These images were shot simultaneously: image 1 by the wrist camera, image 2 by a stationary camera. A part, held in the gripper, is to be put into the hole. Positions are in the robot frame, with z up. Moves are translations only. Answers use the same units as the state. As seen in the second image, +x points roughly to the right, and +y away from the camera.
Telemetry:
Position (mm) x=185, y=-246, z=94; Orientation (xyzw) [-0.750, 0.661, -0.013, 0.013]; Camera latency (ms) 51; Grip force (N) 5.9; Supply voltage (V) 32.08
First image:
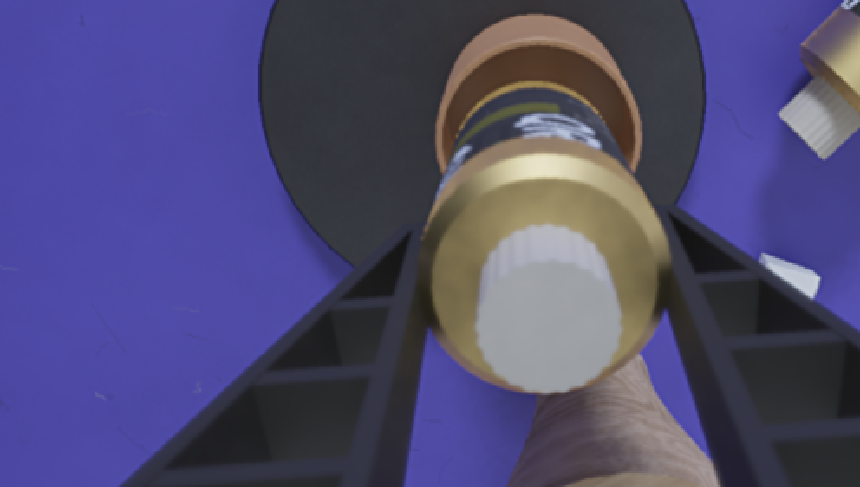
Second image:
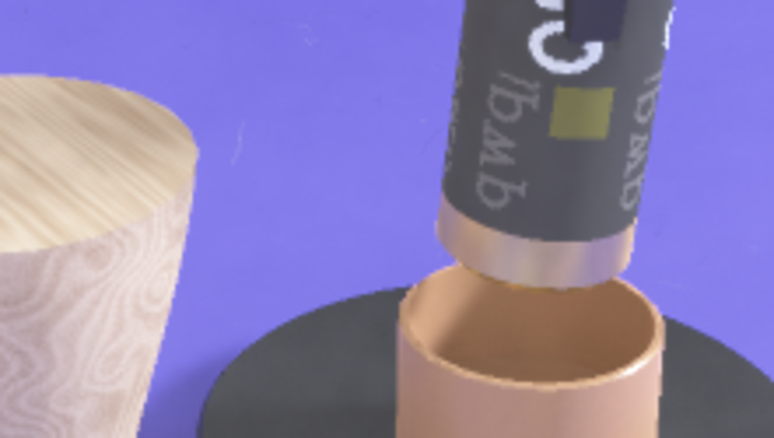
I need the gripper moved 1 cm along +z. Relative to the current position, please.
x=0, y=0, z=10

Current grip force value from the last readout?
5.9 N
